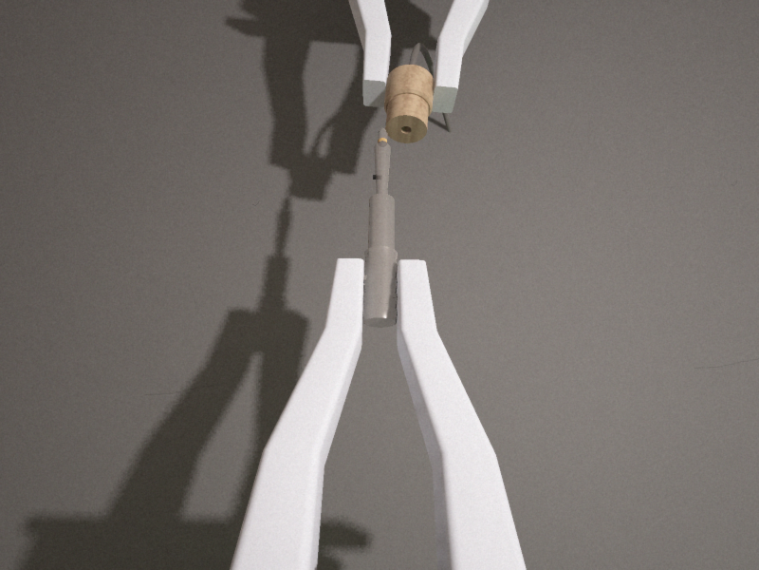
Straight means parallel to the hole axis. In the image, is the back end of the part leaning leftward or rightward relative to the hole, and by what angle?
Rightward, 4.4°
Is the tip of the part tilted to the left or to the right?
The tip is tilted to the left.
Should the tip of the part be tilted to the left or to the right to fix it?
The tip should be tilted to the right.
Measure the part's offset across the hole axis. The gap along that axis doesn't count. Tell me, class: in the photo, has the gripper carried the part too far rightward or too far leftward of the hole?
It has carried it too far leftward.
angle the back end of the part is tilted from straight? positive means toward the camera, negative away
+3.2°
